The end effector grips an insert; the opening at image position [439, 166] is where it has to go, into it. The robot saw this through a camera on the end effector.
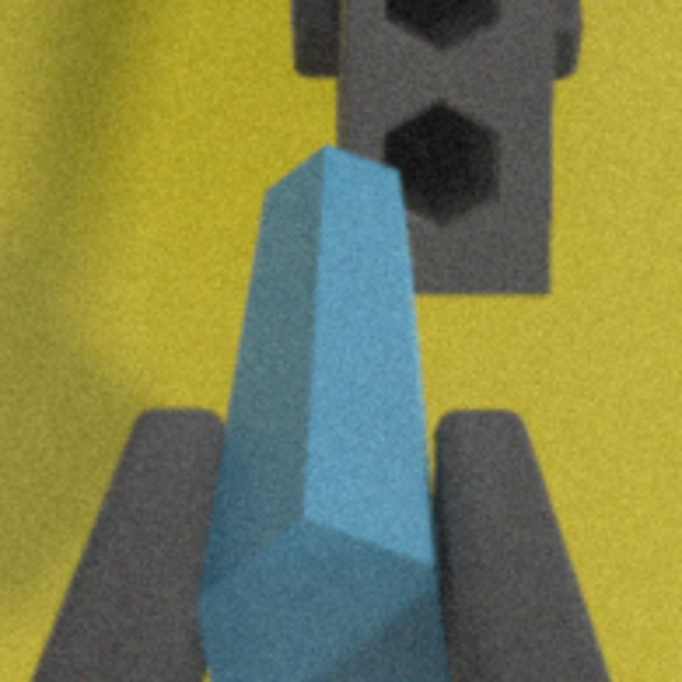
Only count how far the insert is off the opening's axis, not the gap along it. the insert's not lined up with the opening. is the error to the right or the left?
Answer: to the left
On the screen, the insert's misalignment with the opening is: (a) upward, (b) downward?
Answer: (a) upward
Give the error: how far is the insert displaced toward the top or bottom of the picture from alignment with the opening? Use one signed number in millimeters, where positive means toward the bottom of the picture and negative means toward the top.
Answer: -1.6 mm
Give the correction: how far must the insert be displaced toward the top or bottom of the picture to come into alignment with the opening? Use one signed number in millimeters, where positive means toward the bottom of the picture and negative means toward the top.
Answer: +1.6 mm
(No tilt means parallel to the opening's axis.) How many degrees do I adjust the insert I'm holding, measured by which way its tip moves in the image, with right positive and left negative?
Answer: -2°
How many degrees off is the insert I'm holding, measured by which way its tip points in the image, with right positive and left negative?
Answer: 2°
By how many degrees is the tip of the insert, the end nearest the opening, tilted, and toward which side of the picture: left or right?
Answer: 2° to the right
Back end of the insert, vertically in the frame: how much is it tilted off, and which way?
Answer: 5°, down
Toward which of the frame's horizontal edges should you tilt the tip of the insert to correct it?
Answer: Toward the bottom edge
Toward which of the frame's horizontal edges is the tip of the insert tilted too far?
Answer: Toward the top edge
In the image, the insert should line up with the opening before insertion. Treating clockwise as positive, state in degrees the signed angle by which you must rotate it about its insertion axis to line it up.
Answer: +9°
